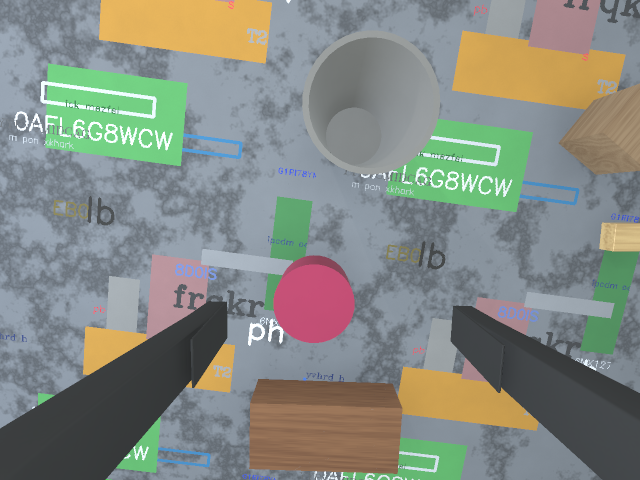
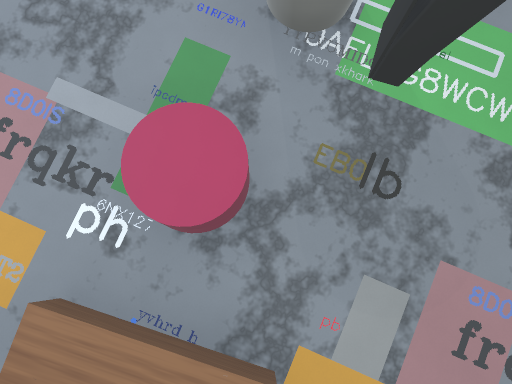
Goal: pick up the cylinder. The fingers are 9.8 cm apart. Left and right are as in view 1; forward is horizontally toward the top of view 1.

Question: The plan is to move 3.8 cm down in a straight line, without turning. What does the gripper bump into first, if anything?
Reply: Nothing
